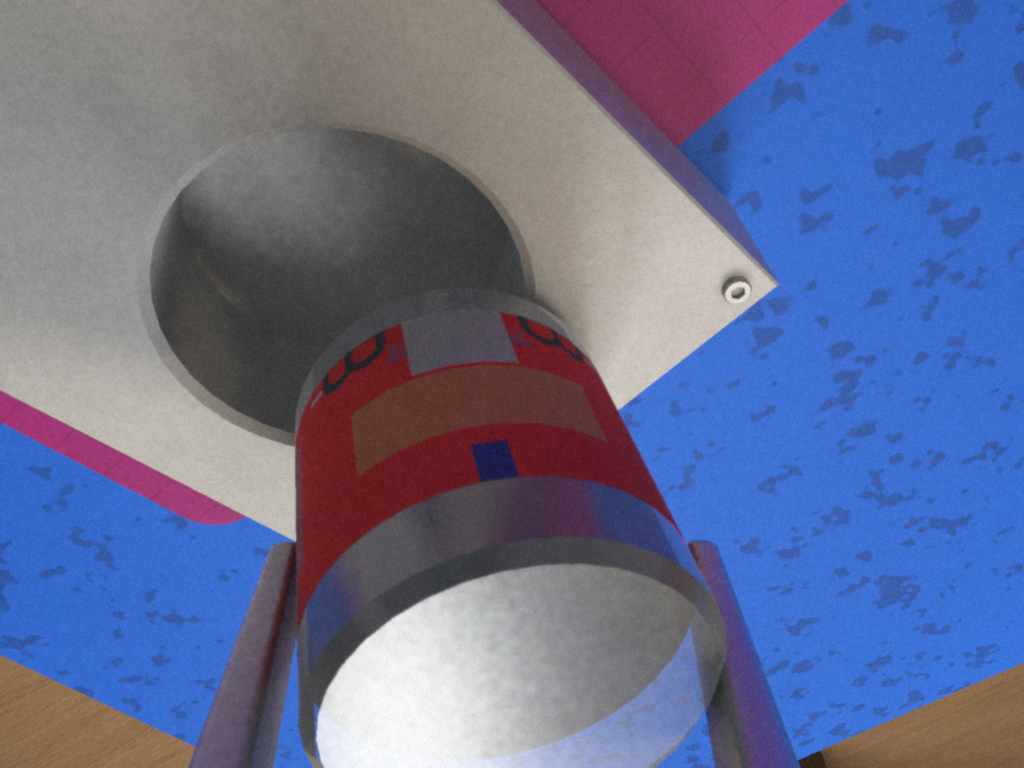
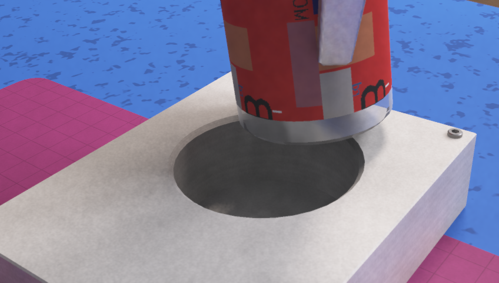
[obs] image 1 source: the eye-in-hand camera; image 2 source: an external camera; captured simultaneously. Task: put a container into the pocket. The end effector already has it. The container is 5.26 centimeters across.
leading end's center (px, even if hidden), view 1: (450, 417)
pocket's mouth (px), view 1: (342, 309)
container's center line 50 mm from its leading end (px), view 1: (506, 641)
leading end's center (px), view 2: (315, 113)
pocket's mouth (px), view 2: (265, 158)
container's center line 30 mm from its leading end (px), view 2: (306, 29)
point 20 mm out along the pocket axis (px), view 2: (263, 103)
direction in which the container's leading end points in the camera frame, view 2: [0.13, 0.90, 0.42]
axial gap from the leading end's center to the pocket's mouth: 5 mm
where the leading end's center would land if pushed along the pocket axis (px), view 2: (315, 127)
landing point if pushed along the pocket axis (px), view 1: (449, 397)
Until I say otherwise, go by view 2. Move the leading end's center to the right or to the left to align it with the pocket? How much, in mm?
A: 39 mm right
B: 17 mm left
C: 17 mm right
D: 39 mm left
B
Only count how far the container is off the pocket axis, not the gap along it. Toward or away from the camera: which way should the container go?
Toward the camera
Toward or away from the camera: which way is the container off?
Away from the camera
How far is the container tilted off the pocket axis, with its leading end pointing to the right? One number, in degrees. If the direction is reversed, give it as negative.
6
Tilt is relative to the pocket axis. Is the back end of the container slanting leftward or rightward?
It slants leftward.
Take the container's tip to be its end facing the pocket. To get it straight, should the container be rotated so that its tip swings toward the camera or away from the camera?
Away from the camera
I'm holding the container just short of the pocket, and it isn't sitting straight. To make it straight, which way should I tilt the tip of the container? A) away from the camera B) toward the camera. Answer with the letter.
A
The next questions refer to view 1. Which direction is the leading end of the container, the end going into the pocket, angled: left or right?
left
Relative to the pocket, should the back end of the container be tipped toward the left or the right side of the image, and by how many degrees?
Toward the left side, 6 degrees
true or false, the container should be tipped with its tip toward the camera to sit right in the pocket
true
